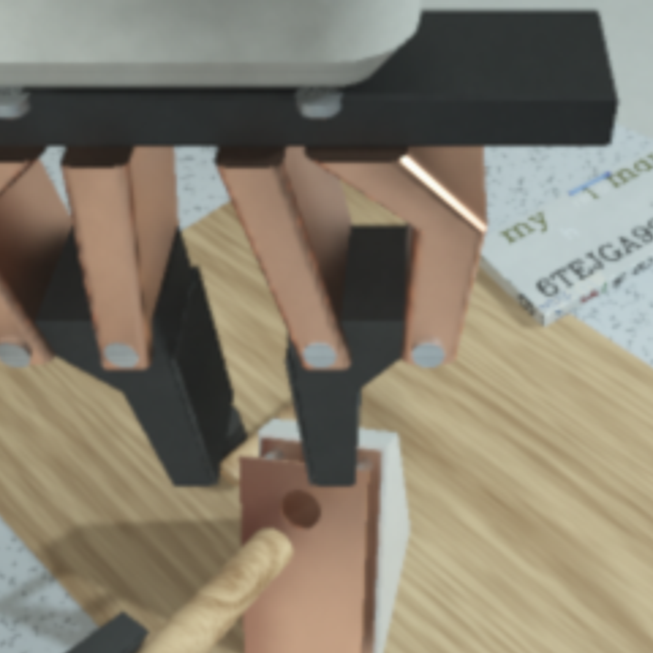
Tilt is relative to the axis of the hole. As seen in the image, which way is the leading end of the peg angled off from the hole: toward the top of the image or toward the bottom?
top

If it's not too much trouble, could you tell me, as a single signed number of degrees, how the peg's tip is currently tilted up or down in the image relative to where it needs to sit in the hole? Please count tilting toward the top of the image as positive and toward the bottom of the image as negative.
+6°

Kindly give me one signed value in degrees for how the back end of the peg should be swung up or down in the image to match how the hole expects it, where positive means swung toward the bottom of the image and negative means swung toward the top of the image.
-6°

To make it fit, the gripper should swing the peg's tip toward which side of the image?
Left

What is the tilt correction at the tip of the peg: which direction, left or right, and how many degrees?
Left, 8°

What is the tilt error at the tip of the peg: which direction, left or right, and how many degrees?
Right, 8°
